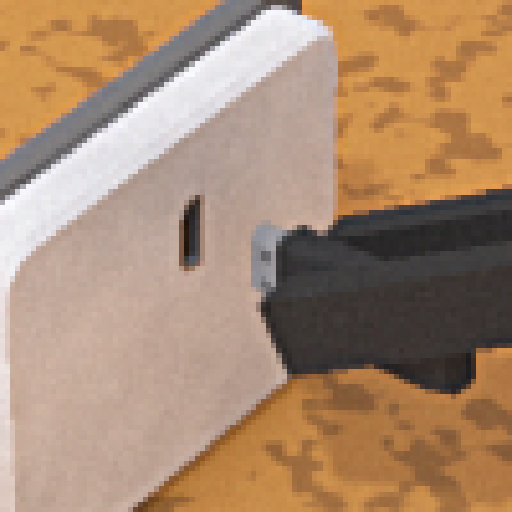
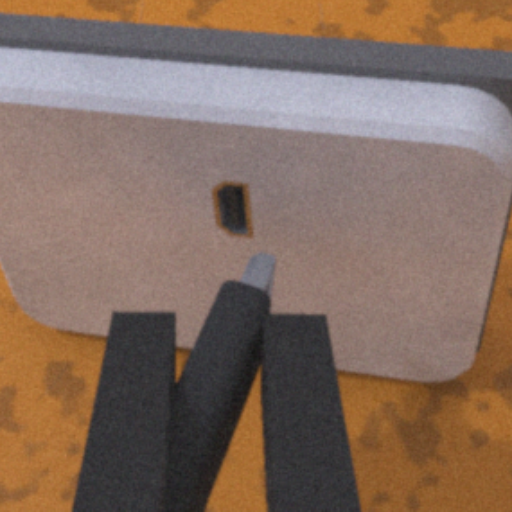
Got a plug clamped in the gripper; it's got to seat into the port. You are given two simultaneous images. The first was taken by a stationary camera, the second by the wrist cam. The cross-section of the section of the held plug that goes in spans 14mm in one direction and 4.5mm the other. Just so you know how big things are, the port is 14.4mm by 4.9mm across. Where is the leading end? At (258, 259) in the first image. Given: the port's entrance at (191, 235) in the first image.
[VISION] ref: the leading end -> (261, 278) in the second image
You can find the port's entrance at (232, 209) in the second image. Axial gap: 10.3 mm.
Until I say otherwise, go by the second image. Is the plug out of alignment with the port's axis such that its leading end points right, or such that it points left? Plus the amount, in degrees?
9° right

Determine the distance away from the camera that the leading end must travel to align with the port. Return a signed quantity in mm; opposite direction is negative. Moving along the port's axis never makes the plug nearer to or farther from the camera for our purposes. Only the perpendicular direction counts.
-3.6

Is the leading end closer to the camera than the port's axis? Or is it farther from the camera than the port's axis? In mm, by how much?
3.6 mm farther

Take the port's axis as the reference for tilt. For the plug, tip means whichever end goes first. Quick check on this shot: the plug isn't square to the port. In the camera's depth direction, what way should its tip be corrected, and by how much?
Toward the camera, 6°

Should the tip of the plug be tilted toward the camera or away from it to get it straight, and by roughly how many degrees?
Toward the camera, 6°
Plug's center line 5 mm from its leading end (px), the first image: (277, 267)
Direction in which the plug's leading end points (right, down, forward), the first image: [-0.65, -0.30, 0.70]
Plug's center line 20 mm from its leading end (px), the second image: (222, 370)
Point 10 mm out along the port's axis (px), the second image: (221, 255)
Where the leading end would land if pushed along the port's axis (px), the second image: (270, 230)
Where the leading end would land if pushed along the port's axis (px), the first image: (213, 239)

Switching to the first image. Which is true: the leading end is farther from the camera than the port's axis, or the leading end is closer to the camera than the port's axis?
Farther
